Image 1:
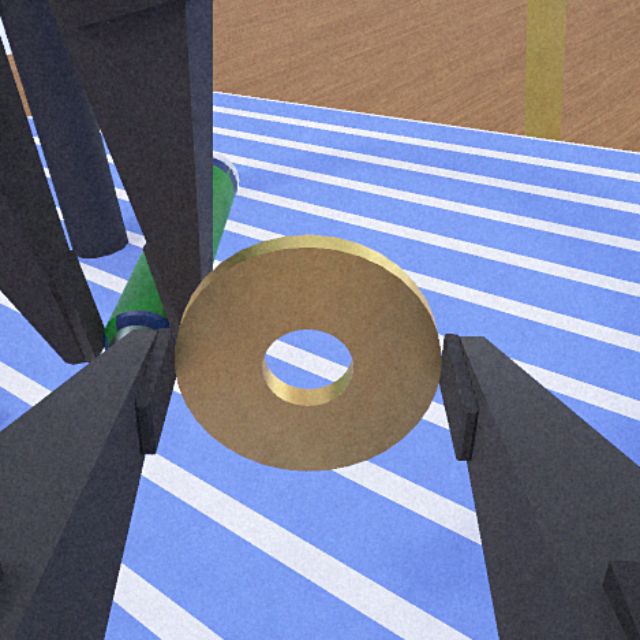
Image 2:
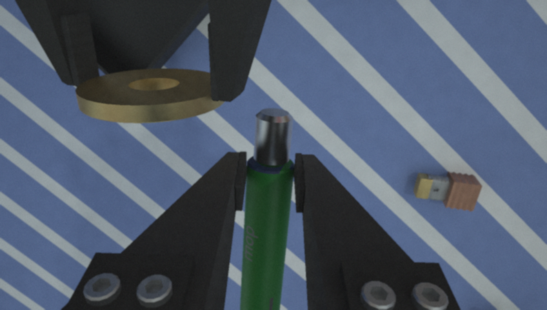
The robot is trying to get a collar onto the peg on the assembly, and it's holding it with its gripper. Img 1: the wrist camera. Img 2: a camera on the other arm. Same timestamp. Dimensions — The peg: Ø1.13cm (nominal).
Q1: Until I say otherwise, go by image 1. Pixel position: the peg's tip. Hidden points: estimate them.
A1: (120, 402)

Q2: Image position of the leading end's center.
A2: (308, 352)

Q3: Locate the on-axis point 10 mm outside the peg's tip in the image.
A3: (104, 443)

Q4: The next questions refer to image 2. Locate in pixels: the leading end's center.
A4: (156, 99)

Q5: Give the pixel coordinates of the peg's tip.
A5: (274, 112)

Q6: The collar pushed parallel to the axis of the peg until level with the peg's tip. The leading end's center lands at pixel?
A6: (156, 108)

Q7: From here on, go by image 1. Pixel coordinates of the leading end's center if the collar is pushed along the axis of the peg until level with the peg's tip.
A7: (309, 342)

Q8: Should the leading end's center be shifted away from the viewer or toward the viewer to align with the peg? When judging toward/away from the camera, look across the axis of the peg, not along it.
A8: Away

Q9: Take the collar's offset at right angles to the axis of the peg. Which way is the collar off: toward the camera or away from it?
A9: Toward the camera, 21 mm.

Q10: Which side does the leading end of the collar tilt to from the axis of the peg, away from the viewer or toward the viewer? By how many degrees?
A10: Away, 3°

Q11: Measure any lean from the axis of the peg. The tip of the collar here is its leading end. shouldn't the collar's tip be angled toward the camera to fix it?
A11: yes

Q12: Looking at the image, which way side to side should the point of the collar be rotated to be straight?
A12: Right

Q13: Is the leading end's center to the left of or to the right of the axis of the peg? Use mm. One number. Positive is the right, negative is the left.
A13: 27

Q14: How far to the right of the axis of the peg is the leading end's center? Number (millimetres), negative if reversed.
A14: 27
